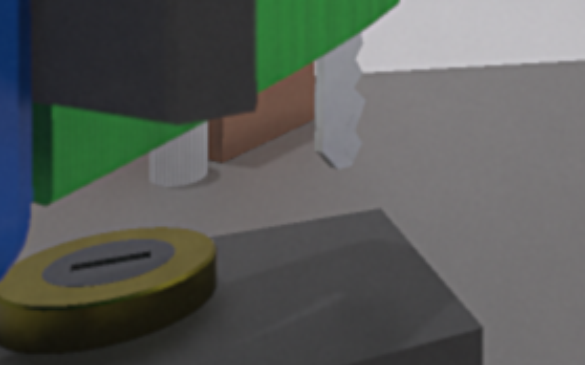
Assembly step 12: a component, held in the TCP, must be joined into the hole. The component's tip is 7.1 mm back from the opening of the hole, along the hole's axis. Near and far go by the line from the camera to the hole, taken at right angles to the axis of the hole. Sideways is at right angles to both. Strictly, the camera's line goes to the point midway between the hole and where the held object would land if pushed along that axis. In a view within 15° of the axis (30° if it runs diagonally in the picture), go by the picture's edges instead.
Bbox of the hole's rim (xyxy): [69, 251, 150, 272]
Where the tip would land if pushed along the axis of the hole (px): (340, 214)
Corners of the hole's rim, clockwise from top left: (71, 264), (150, 251), (150, 257), (69, 272)
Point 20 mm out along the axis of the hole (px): (111, 101)
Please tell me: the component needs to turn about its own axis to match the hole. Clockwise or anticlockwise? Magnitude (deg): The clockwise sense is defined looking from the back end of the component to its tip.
28 degrees clockwise
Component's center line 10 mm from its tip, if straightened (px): (341, 98)
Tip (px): (340, 166)
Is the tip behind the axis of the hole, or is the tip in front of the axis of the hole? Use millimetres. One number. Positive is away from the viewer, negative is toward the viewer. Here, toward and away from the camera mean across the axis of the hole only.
5
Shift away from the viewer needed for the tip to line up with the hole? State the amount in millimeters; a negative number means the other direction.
-5
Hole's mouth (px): (111, 261)
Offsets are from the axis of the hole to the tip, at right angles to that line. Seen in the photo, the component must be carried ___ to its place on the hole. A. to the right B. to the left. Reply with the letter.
B
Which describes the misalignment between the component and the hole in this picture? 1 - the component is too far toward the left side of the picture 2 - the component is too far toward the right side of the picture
2
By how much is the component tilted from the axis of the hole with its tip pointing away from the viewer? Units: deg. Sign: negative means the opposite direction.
-1
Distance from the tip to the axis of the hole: 28 mm
